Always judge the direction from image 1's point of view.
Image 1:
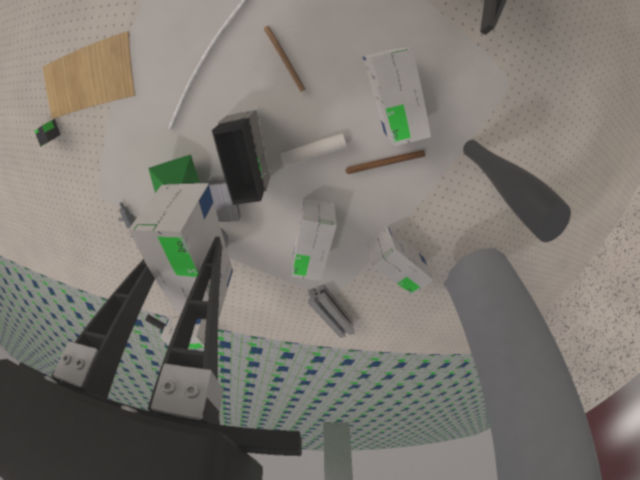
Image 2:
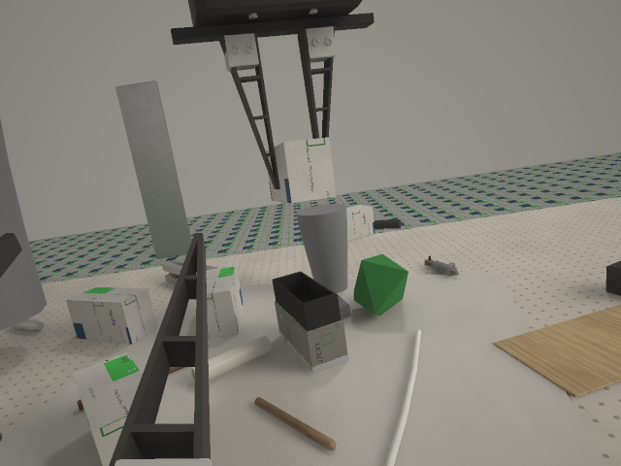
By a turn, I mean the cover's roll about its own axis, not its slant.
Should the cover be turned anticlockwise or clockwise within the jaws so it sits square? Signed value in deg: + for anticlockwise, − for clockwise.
0
